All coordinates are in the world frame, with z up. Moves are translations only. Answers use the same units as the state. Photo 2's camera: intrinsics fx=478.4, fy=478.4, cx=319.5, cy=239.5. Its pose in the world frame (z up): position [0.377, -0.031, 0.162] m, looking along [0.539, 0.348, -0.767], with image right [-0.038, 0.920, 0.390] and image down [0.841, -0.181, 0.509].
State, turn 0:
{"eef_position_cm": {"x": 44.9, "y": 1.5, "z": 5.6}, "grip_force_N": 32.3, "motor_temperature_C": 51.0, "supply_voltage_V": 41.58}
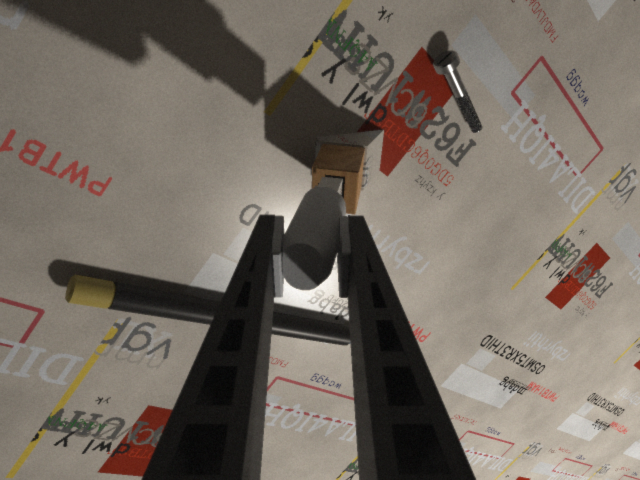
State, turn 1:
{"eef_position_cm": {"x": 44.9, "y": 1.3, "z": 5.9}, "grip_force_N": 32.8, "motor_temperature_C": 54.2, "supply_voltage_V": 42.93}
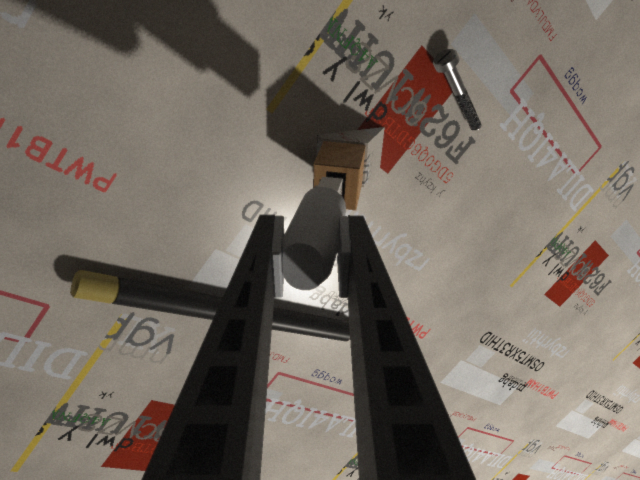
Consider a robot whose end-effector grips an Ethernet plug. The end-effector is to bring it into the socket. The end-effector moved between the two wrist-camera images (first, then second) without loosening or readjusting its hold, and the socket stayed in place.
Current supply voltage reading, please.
42.93 V
